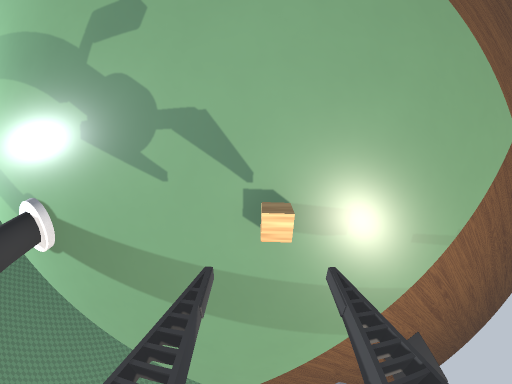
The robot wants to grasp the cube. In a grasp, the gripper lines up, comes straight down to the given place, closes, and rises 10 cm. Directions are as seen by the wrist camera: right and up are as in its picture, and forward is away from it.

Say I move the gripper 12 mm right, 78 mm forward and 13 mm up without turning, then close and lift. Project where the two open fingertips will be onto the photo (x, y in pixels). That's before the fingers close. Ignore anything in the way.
(239, 232) and (314, 233)

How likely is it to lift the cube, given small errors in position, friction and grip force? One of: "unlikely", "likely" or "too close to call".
likely

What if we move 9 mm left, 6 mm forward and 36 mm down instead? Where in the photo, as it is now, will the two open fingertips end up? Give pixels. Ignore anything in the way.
(206, 311) and (308, 313)

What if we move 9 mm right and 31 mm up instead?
(225, 227) and (341, 228)

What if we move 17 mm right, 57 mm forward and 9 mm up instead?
(243, 240) and (325, 240)

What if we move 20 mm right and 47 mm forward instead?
(247, 254) and (332, 253)
